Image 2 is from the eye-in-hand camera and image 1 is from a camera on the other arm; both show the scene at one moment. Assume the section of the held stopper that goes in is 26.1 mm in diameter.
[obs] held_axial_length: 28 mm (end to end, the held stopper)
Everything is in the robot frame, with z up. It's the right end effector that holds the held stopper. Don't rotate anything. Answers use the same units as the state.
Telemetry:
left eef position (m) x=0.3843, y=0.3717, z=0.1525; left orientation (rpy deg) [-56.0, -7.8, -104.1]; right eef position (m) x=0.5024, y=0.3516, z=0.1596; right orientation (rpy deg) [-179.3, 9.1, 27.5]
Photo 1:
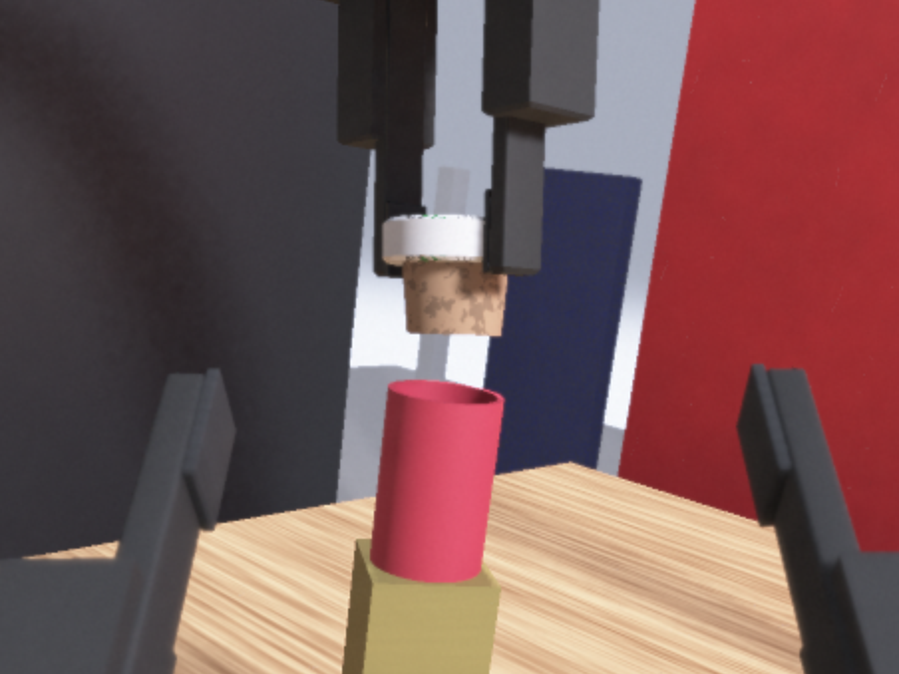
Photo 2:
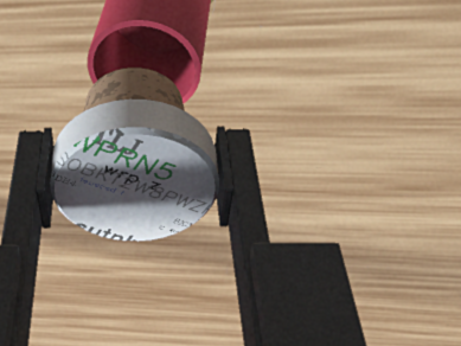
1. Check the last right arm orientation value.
[-179.3, 9.1, 27.5]

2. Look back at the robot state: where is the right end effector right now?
x=0.5024, y=0.3516, z=0.1596

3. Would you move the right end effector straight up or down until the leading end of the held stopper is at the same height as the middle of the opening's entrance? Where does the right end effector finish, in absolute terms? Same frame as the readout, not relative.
x=0.5024, y=0.3516, z=0.1448
